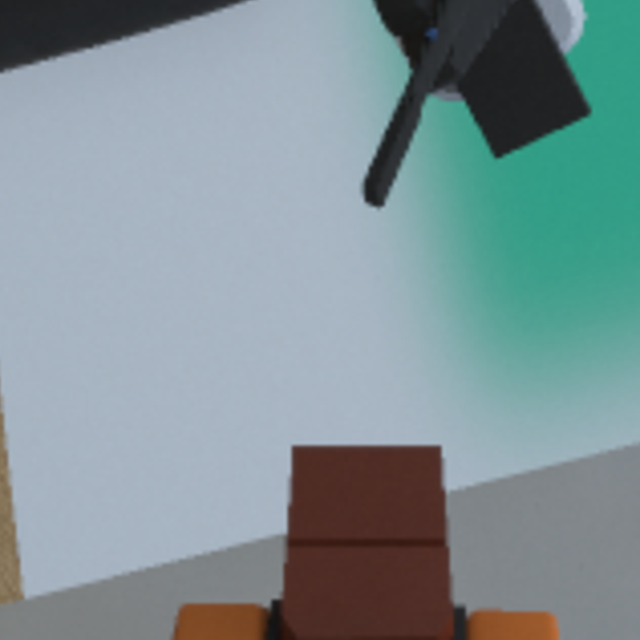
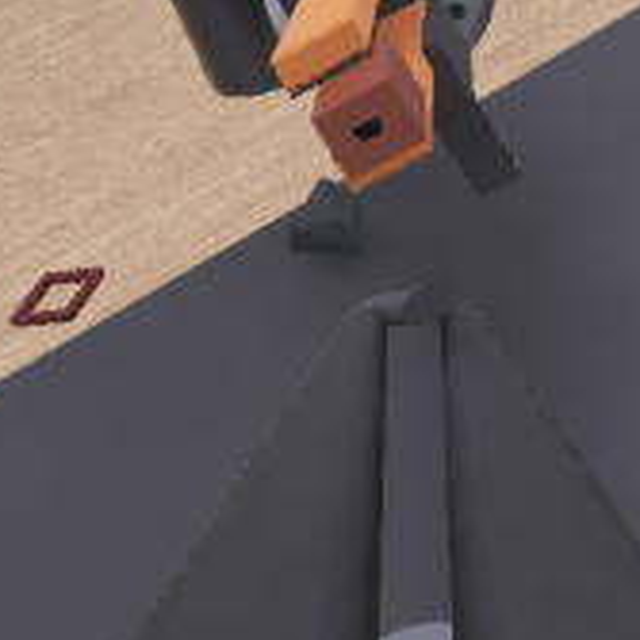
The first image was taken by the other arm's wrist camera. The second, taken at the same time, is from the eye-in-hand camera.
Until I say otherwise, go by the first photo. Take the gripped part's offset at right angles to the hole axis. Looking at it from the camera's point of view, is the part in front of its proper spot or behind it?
front
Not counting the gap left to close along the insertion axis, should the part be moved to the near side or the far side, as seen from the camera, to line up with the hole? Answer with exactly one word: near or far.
far
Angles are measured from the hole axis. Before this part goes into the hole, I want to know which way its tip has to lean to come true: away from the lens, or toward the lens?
Toward the lens
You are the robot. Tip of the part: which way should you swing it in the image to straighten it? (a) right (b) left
a
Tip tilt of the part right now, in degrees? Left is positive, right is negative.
+18.7°
